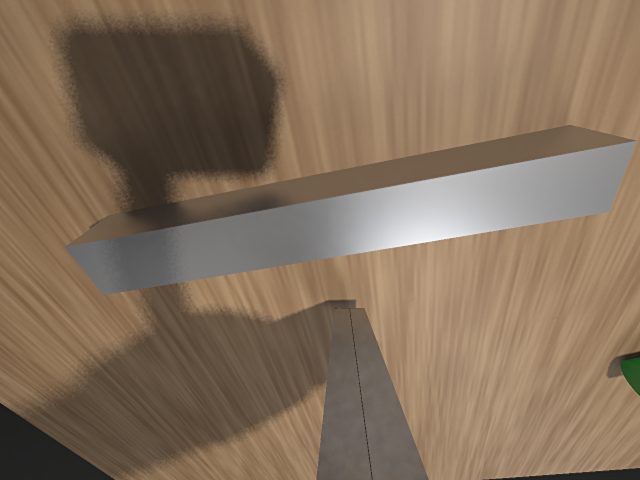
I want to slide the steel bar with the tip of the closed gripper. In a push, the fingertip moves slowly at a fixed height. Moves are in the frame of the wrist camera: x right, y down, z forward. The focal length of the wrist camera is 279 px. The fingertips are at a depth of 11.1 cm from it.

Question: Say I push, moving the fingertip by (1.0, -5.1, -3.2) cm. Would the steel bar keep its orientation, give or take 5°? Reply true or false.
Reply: false
